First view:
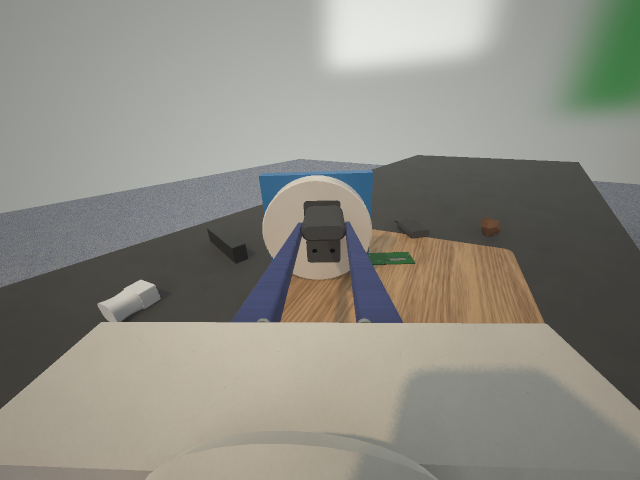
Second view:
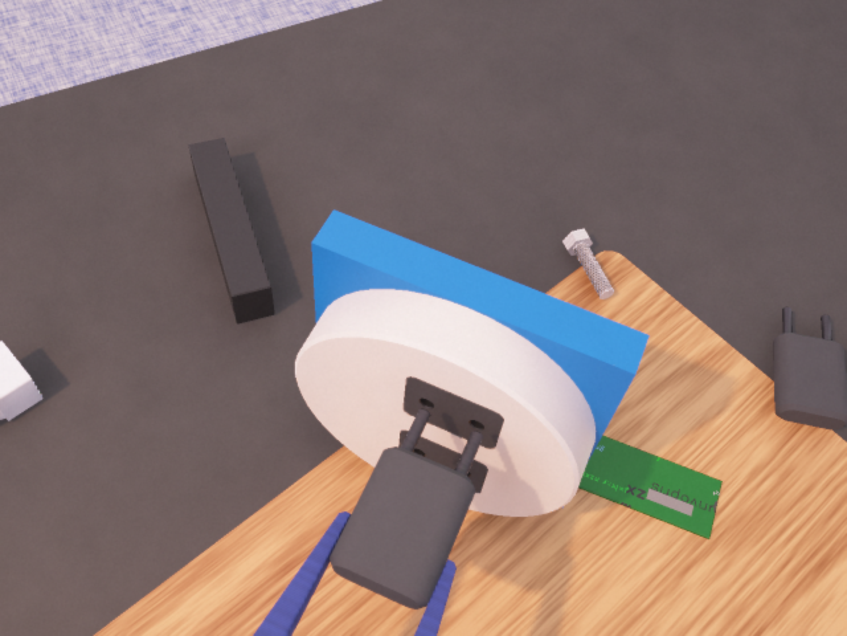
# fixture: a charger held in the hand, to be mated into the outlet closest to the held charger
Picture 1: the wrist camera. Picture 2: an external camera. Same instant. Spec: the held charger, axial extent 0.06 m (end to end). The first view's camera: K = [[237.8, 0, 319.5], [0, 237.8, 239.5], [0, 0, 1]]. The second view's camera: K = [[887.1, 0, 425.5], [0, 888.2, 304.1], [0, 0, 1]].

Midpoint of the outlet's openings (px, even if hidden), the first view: (322, 214)
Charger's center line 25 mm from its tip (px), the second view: (421, 487)
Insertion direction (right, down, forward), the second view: [0.40, -0.74, 0.53]
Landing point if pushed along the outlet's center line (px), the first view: (324, 204)
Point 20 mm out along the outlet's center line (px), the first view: (321, 222)
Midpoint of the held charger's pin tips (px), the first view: (324, 207)
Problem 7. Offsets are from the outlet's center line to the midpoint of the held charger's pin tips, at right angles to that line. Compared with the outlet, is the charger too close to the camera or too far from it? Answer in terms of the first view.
Too close
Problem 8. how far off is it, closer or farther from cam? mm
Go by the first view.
closer, 11.0 mm
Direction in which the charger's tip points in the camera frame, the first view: [0.02, -0.44, 0.90]
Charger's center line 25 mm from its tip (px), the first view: (323, 216)
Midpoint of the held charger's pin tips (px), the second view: (451, 422)
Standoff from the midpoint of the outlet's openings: 8.4 mm
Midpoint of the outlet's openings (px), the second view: (451, 414)
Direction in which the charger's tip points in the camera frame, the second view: [0.39, -0.75, 0.54]
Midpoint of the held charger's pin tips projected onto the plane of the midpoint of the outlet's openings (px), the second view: (461, 402)
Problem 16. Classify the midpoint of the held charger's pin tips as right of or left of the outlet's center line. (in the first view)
Right
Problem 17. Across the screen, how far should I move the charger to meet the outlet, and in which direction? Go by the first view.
1.2 mm to the left
